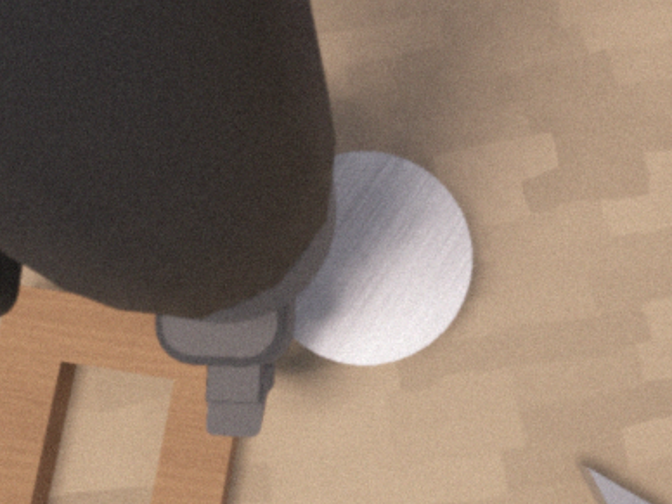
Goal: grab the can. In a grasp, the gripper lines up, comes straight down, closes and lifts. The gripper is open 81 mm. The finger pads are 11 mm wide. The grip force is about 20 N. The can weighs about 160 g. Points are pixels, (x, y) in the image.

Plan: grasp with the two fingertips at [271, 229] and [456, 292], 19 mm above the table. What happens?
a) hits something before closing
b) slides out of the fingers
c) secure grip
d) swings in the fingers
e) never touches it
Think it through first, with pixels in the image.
Way in: a finger hits the can at [461, 303].
Answer: a
